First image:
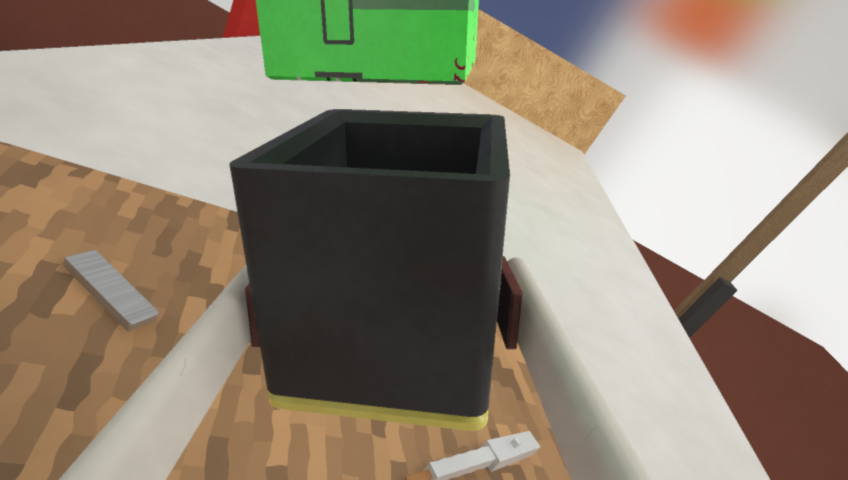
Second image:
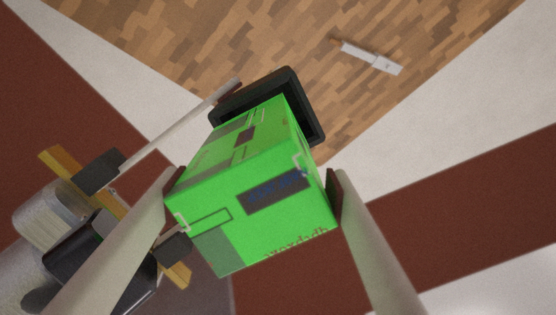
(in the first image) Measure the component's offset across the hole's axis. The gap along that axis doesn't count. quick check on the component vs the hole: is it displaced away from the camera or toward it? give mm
toward the camera, 3 mm

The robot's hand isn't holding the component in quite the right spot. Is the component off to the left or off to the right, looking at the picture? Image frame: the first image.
It's off to the left.

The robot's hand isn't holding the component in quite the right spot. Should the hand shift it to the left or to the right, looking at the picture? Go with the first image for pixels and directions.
It should shift it to the right.
